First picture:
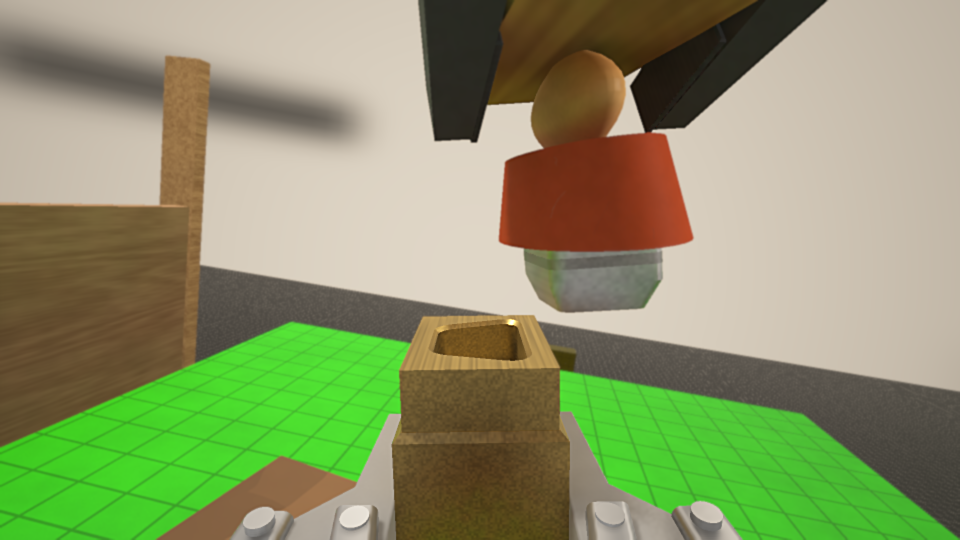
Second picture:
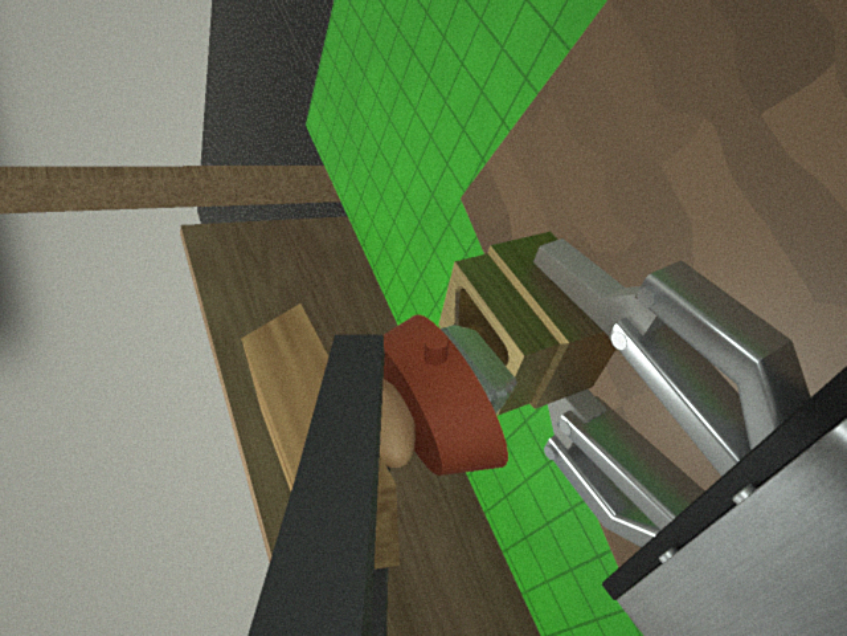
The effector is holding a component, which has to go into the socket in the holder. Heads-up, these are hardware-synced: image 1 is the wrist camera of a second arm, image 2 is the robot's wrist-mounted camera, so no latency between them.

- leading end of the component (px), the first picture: (583, 300)
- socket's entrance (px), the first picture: (478, 337)
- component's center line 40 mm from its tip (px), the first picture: (566, 31)
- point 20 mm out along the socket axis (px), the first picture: (477, 239)
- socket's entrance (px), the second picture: (476, 338)
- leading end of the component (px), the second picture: (491, 370)
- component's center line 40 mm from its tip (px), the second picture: (325, 432)
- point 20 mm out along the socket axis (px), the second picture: (412, 358)
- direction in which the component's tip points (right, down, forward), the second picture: [0.90, -0.29, 0.34]
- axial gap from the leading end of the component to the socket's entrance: 12.1 mm
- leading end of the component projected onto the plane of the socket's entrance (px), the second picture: (534, 356)
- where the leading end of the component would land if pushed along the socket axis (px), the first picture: (582, 373)

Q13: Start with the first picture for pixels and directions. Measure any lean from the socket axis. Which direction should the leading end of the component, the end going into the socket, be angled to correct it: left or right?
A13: left

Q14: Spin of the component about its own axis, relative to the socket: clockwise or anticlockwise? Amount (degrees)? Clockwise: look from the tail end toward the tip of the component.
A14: anticlockwise, 10°

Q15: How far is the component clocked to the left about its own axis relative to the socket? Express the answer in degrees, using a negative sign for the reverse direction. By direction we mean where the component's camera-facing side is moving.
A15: -10

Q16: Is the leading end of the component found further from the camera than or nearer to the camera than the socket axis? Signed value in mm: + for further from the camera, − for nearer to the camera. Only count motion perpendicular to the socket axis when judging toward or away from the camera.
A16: -18.8

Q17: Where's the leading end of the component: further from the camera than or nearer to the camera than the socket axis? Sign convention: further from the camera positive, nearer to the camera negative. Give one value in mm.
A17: -18.8
